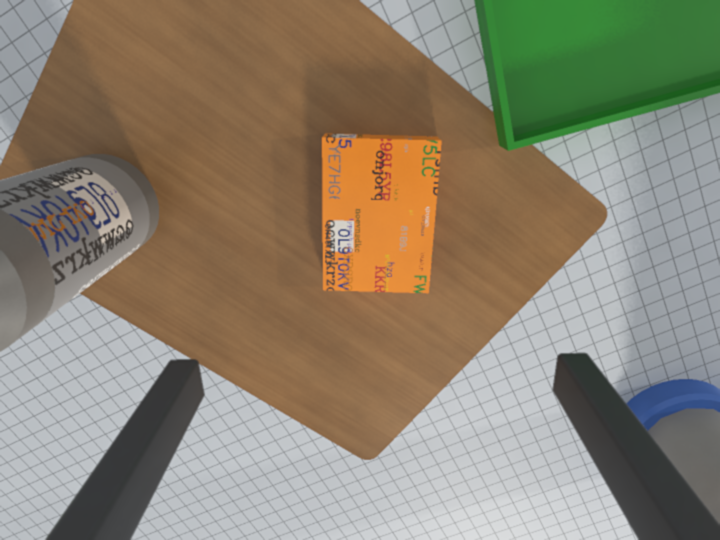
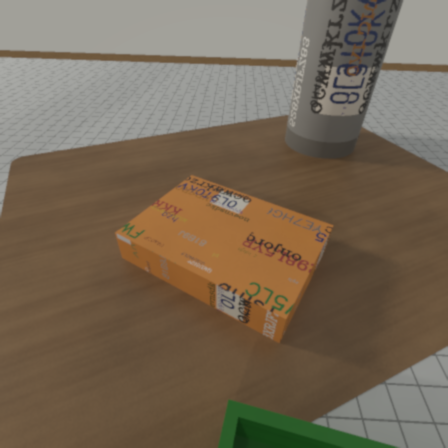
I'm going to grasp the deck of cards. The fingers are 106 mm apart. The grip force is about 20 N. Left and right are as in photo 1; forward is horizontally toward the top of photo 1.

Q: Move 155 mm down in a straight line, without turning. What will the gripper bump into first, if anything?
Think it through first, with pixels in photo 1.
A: Path of the gripper's tip: [376, 375] to [373, 225]
Height above the table: 178 mm to 23 mm
Nothing is in the way.
Answer: Nothing
